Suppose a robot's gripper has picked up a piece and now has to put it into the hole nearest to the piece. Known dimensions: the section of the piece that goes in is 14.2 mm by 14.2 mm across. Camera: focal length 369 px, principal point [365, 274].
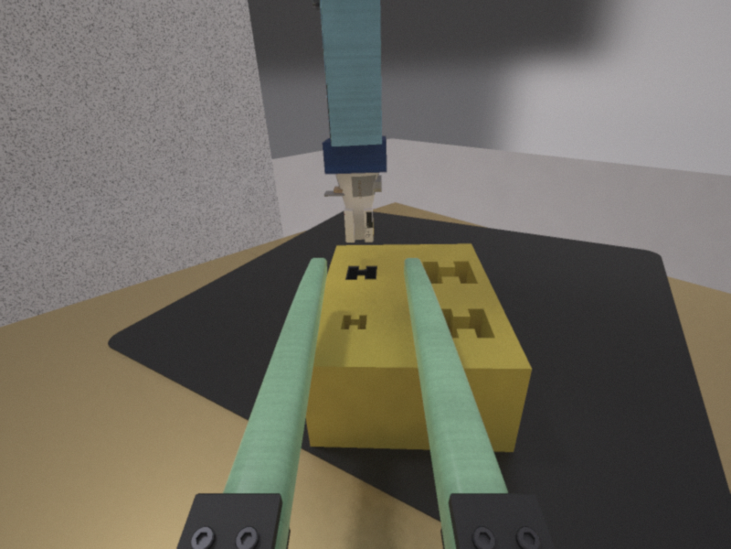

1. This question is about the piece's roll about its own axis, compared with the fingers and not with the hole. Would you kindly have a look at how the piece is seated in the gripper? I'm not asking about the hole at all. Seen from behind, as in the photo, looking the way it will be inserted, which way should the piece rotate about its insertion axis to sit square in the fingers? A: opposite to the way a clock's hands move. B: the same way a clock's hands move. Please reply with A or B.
A

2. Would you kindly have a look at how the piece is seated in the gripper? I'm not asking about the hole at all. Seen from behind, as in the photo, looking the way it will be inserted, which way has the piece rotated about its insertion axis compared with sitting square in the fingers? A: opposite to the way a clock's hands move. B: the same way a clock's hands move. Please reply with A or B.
B

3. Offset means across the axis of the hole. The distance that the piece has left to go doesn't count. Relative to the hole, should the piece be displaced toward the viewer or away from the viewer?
Toward the viewer

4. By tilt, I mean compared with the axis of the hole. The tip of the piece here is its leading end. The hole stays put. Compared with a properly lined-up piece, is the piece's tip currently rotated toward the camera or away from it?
The tip is rotated 3° toward the camera.

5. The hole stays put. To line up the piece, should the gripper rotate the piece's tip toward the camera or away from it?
Rotate the tip 3° away from the camera.

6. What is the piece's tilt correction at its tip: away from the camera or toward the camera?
The tip needs 3° away from the camera.
